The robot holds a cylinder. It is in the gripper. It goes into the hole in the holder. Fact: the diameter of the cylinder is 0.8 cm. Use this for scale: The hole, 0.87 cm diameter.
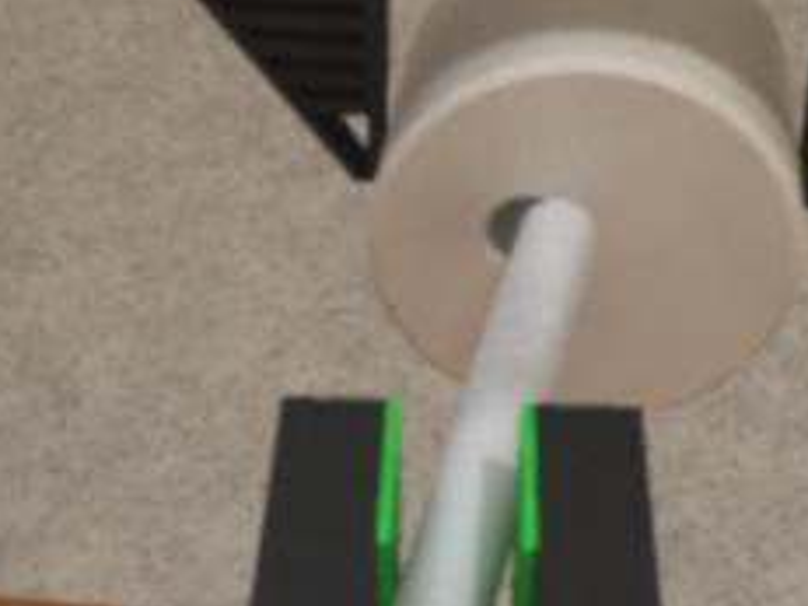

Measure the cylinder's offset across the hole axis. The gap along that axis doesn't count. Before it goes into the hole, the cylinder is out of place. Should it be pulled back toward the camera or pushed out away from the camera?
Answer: Pushed out
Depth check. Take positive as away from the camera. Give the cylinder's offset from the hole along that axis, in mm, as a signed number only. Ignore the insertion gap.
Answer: -2
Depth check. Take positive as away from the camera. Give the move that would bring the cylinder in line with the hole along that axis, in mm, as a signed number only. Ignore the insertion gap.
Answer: +2
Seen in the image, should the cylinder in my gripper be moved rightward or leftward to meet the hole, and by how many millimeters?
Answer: Leftward, 3 mm
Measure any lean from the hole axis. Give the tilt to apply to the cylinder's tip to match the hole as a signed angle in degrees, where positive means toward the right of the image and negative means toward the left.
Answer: -6.4°
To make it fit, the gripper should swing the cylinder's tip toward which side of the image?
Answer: Left
